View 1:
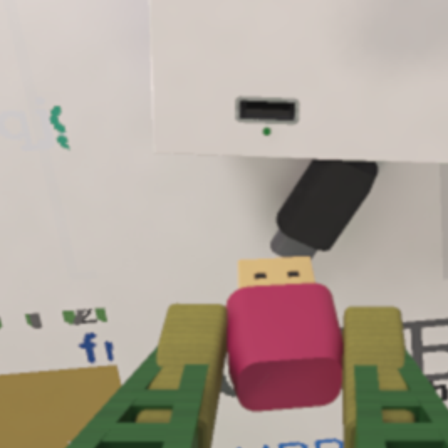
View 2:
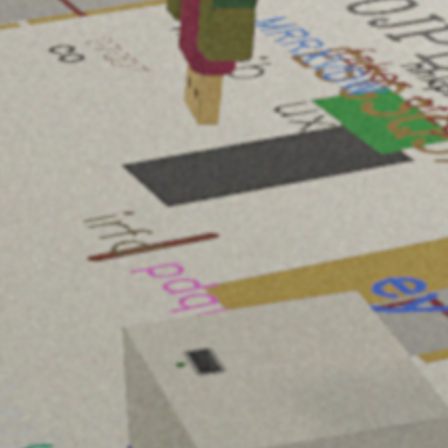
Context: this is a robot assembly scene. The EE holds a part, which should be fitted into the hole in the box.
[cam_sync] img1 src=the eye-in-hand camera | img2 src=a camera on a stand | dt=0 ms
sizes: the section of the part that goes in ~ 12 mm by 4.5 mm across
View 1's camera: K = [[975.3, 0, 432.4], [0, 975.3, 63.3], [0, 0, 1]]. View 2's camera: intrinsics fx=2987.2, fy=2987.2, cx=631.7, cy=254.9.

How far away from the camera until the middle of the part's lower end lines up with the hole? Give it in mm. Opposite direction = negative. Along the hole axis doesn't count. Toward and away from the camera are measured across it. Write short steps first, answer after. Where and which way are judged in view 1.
View 1: tip at (273, 269), hole at (267, 110)
View 2: tip at (200, 113), hole at (204, 361)
Let g be the gap along the axis, d the offset away from view 1's camera, and s the offset to the right in view 1
s ≈ 4.5 mm
In view 1 it looks 26.2 mm out along the axis: 0.47 g + 0.88 d - 0.02 s = 26.2
In view 2 it looks 51.2 mm out along the axis: 0.91 g - 0.07 d - 0.41 s = 51.2
Solving: g = 58.2 mm, d = -1.2 mm
=> 1.2
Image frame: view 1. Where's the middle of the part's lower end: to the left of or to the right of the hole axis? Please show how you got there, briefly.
Tip at (273, 269), hole at (267, 110)
Gap along the axis ≈ 58.3 mm
Pushed straight in, it lands at (288, 107)
Its miss has a component of 20.7 px to the right
Scale that way ≈ 4.57 px/mm
Offset = 20.7 / 4.57 = 4.5 mm
=> right
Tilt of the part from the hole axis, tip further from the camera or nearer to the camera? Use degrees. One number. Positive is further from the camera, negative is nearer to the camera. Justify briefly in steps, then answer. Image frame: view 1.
If it were straight, the part would be seen about 37° from end-on
It's seen about 31° from end-on
Its tail end leans 37 - 31 = 6° nearer to the camera, so its tip points further from the camera
=> 6
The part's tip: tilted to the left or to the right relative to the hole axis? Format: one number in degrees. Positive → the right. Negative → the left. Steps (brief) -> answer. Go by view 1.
Tip at (273, 269)
30 mm back along its center line: (289, 380)
If it were straight, that would be at (262, 400)
The difference has a component of 25.1 px to the right
At about 7.21 px/mm, that's 25.1 / 7.21 = 3.5 mm
Its tail end leans asin(3.5 / 30) = 7° that way, so its tip points to the left
=> -7
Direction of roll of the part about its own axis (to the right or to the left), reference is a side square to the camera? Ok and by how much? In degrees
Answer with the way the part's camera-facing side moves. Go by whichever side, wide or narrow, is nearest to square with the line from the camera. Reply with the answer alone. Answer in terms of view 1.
right, 8°
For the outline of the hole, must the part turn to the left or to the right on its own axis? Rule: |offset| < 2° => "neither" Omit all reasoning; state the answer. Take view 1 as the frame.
neither
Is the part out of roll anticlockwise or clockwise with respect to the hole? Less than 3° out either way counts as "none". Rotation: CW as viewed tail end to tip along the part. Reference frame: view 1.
none
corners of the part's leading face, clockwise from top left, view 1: (237, 258), (310, 255), (309, 278), (237, 282)
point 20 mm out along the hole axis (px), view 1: (261, 156)
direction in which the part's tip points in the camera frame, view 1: [-0.22, -0.32, 0.92]
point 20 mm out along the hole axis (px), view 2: (199, 276)
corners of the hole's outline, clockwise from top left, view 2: (186, 352), (207, 348), (222, 371), (200, 374)
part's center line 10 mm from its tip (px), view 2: (205, 68)
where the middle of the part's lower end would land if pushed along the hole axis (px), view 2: (214, 369)
